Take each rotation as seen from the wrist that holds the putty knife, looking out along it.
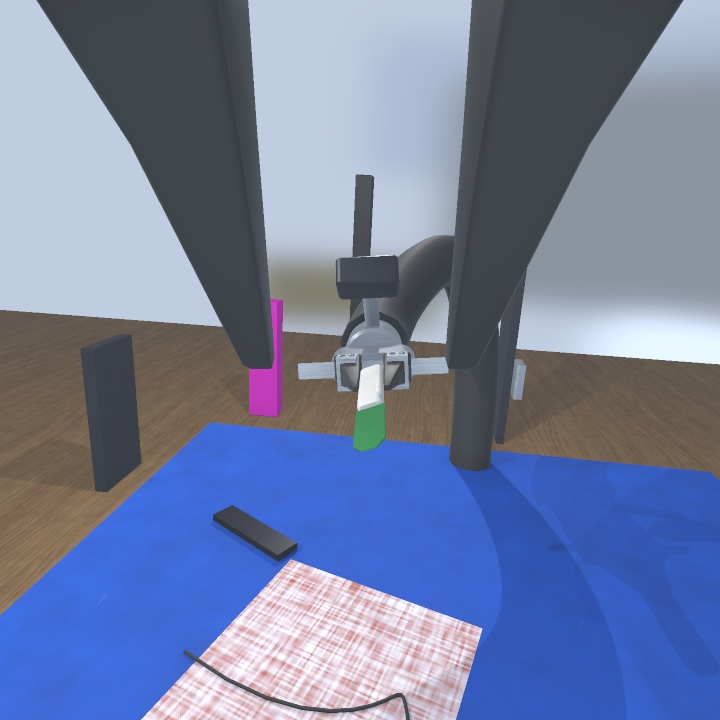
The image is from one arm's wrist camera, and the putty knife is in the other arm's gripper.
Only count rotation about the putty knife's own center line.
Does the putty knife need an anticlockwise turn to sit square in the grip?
Yes
